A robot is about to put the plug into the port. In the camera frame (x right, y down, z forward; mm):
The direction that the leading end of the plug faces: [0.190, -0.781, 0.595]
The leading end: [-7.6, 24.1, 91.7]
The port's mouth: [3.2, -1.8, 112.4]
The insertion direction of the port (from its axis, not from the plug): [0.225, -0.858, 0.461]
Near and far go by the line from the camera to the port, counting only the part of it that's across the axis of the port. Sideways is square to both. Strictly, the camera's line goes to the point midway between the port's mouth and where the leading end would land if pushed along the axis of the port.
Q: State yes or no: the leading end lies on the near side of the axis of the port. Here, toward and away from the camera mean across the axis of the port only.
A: Yes

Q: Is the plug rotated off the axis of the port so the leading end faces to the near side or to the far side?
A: Far side

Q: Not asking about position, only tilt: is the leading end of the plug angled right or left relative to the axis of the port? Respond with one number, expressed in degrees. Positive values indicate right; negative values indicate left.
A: -1

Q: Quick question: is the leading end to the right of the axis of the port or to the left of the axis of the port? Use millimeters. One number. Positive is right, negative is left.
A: -3.8
